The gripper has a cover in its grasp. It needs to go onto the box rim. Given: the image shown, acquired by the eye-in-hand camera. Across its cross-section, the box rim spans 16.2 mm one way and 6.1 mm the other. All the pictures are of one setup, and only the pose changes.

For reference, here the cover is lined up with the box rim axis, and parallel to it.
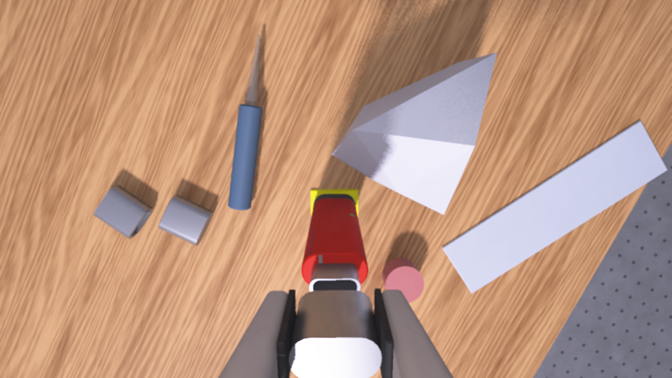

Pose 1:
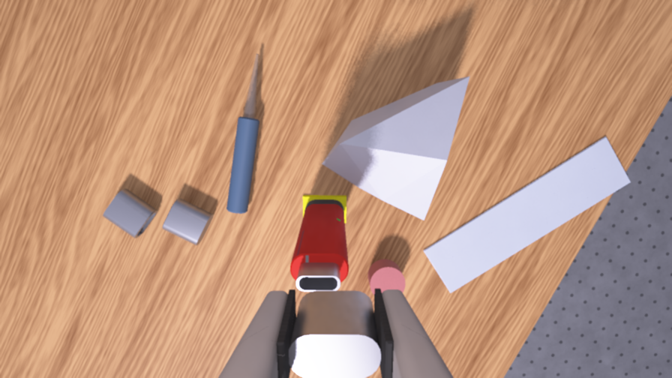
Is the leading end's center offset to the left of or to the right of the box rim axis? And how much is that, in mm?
right, 6.0 mm

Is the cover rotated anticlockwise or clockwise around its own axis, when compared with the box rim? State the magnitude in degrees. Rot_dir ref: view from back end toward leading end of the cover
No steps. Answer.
anticlockwise, 1°
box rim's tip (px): (318, 283)
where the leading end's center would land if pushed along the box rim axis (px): (335, 265)
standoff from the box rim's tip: 29.1 mm

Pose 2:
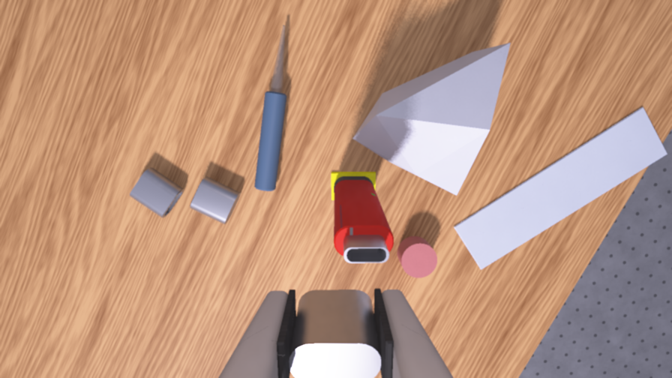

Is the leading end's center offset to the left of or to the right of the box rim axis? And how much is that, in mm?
left, 11.4 mm

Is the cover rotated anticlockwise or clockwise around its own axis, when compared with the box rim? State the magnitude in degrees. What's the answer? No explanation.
0°
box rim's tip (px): (366, 255)
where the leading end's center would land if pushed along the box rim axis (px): (335, 262)
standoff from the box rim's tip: 27.7 mm

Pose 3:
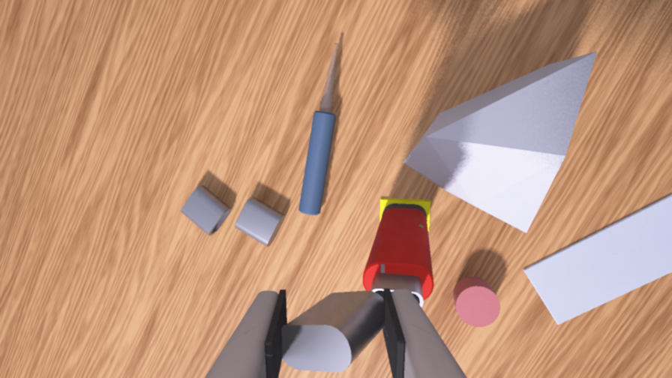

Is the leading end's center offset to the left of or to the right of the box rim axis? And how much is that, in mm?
left, 10.9 mm

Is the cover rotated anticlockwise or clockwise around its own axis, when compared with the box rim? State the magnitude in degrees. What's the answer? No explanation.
anticlockwise, 16°
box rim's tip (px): (395, 299)
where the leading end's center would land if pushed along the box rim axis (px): (359, 297)
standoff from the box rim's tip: 7.8 mm

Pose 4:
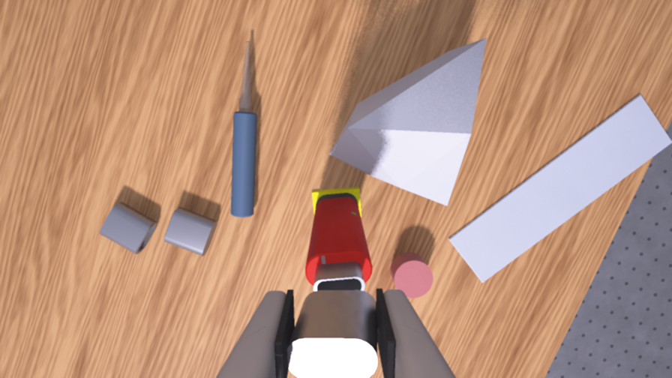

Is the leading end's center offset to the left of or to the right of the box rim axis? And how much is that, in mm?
0.0 mm

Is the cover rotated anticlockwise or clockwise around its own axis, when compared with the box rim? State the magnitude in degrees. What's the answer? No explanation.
clockwise, 1°
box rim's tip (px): (339, 287)
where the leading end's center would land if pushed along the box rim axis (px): (339, 288)
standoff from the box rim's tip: 11.1 mm

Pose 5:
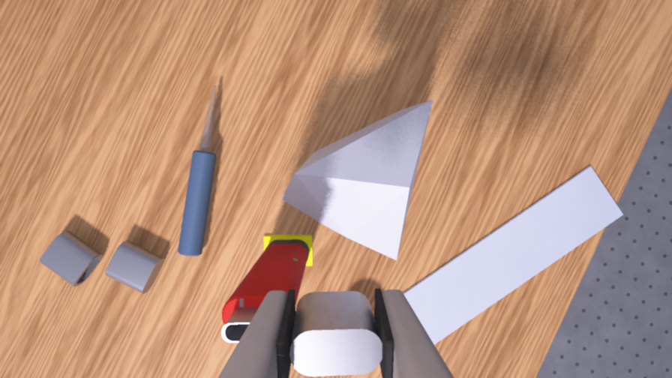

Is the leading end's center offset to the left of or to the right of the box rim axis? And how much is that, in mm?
right, 22.4 mm

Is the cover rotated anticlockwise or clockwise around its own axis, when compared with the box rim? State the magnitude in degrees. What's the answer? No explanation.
0°
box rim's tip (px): (248, 332)
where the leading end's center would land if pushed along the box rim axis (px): (333, 302)
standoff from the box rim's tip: 5.3 mm

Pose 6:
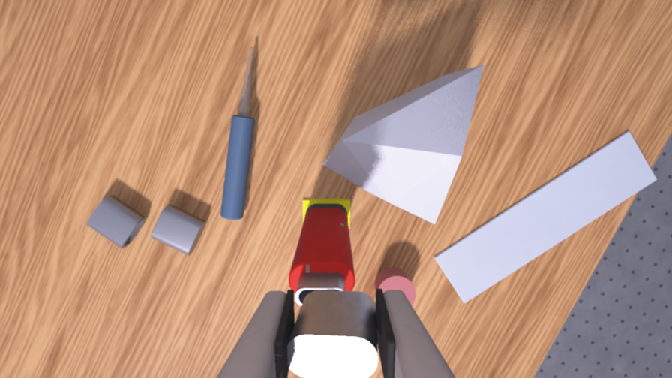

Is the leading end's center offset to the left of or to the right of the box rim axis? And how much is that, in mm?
right, 5.7 mm

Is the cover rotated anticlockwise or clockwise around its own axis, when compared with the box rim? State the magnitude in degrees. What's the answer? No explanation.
0°
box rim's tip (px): (320, 297)
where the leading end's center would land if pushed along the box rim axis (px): (338, 288)
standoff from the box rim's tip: 11.9 mm

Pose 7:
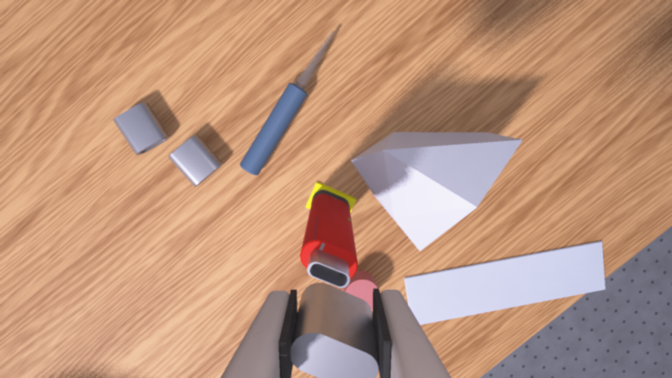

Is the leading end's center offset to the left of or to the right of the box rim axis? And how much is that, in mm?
right, 2.6 mm

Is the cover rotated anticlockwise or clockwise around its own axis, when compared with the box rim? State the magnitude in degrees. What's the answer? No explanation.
clockwise, 2°
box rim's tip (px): (328, 275)
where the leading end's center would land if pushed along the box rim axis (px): (335, 265)
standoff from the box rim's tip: 27.7 mm
